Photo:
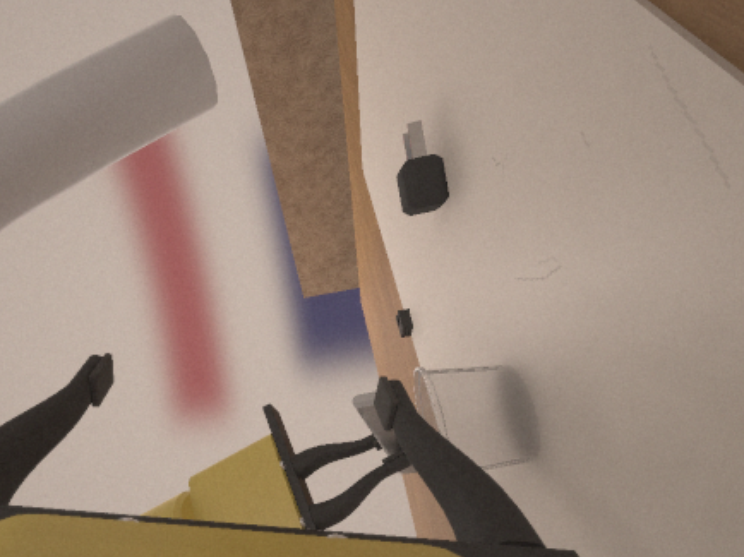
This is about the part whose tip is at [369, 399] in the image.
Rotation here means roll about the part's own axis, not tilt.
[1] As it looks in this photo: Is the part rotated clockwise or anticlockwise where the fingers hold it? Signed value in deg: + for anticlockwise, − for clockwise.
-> -18
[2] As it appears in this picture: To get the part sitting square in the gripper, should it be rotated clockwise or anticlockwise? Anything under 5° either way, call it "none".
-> Anticlockwise
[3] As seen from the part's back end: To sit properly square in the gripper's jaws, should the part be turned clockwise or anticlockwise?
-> Clockwise
